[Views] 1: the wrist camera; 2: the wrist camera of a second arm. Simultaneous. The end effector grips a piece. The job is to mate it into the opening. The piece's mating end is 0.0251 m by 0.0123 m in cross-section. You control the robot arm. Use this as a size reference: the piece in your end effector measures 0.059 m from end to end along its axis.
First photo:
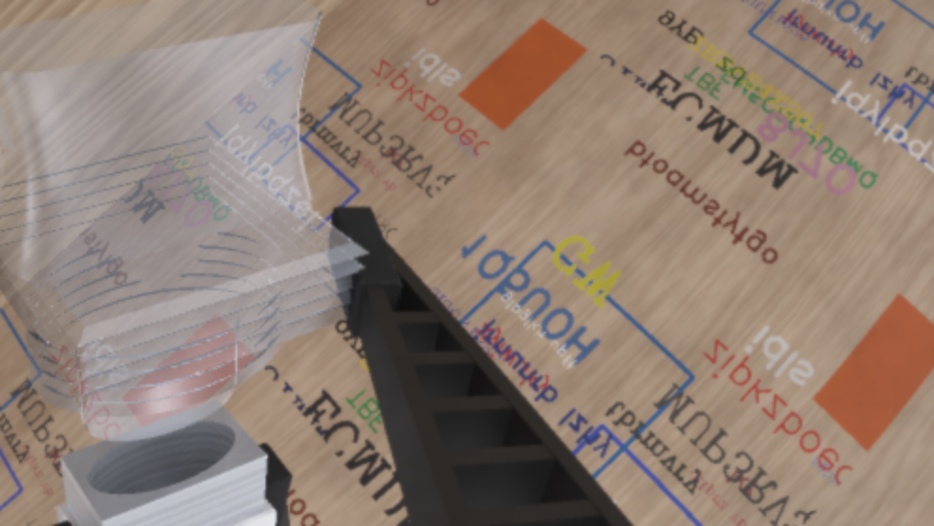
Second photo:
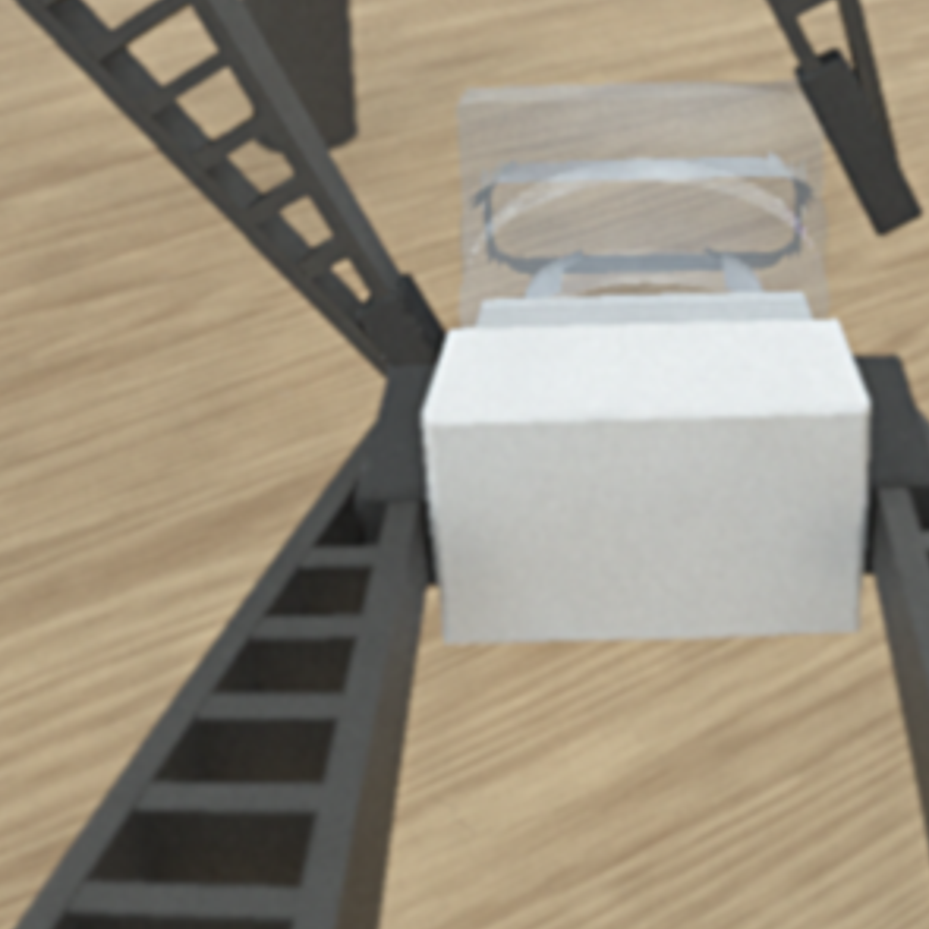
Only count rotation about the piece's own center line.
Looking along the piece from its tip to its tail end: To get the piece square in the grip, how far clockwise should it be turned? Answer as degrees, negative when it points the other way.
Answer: -27
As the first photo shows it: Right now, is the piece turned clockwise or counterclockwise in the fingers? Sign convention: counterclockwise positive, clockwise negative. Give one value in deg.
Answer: 27
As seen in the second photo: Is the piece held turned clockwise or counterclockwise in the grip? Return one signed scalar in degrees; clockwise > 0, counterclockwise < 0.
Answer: 27
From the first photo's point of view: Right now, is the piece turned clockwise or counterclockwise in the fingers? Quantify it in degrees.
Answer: 27 degrees counterclockwise
